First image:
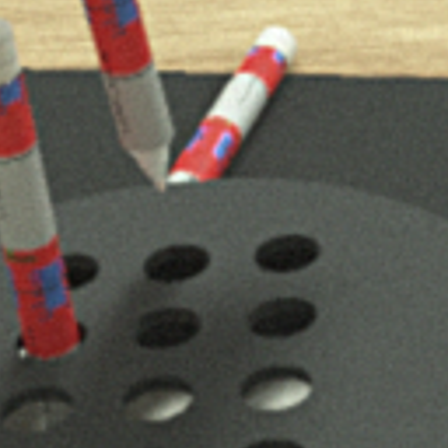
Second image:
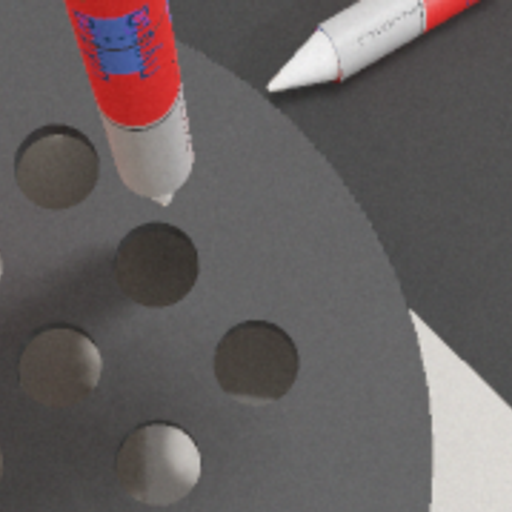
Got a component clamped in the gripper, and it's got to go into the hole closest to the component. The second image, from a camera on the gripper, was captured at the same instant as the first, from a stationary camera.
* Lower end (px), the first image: [161, 189]
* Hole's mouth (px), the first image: [176, 263]
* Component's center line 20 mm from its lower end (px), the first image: [143, 121]
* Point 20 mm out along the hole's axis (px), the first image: [163, 193]
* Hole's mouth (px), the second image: [156, 264]
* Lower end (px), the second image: [165, 202]
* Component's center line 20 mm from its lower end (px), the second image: [151, 144]
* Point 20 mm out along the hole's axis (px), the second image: [152, 218]
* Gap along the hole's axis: 1.85 cm
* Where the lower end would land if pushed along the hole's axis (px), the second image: [167, 246]
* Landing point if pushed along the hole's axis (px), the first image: [173, 254]
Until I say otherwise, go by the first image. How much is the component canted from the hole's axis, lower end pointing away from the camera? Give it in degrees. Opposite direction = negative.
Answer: +3
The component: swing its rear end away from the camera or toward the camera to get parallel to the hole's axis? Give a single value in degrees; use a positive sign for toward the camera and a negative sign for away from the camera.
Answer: -3
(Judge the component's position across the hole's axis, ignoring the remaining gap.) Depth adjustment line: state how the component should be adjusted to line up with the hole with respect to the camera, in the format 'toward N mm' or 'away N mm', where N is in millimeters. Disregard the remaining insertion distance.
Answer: toward 4.0 mm
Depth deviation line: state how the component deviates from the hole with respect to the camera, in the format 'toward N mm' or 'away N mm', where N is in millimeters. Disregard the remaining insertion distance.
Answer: away 4.0 mm
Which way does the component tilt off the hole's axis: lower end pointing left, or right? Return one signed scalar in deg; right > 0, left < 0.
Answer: +4
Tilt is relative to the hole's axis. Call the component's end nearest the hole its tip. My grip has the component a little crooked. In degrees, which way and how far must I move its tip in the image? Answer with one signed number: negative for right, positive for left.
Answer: 4°
